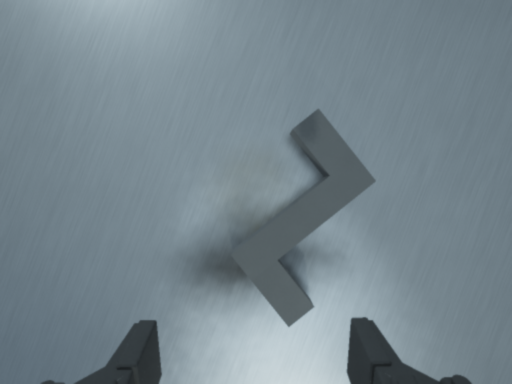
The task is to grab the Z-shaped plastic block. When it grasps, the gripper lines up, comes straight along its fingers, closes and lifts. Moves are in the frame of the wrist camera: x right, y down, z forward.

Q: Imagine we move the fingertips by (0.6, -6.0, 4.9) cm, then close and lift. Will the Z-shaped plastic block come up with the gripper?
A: No.

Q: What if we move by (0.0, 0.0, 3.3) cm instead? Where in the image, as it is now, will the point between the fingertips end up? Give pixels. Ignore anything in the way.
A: (254, 314)
